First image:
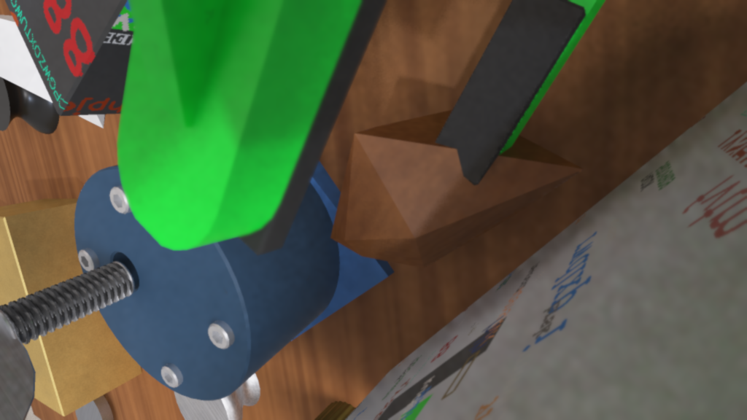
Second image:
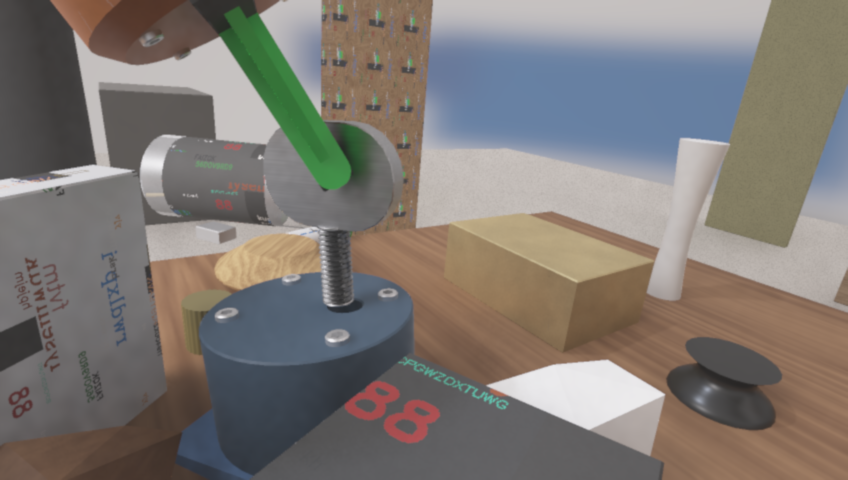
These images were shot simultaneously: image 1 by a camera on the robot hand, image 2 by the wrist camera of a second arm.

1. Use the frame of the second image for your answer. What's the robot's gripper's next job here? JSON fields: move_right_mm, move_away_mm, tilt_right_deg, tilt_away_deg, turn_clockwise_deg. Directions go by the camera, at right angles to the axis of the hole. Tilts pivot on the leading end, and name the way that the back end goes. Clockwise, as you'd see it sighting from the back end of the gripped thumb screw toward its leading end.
{"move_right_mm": 2.1, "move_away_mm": 0.1, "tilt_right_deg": -1, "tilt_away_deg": 2, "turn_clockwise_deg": 0}
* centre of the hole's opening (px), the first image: (124, 271)
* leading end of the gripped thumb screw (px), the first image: (123, 278)
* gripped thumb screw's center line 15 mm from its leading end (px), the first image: (59, 305)
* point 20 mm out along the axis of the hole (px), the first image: (38, 310)
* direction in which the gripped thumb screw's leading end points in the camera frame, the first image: [0.47, -0.28, 0.83]
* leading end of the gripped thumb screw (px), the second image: (338, 300)
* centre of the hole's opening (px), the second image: (345, 305)
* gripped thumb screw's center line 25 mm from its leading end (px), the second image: (333, 226)
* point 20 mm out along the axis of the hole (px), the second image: (341, 246)
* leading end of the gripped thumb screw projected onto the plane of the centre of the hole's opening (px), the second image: (339, 305)
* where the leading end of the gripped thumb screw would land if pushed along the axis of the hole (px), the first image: (129, 275)

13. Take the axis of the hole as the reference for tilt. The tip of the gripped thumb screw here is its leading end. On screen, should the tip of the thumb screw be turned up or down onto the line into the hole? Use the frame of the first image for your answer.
up
